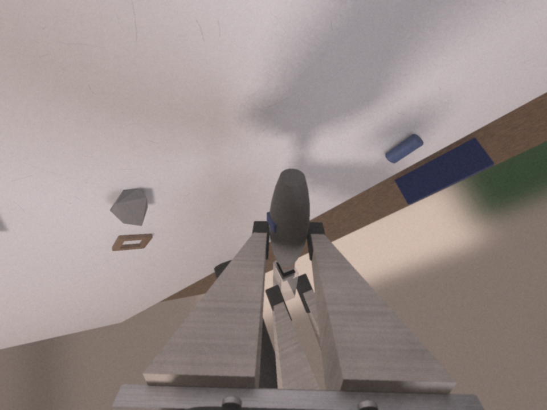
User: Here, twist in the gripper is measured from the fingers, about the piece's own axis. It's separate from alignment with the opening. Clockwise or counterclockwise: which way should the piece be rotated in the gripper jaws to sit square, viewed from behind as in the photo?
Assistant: Clockwise
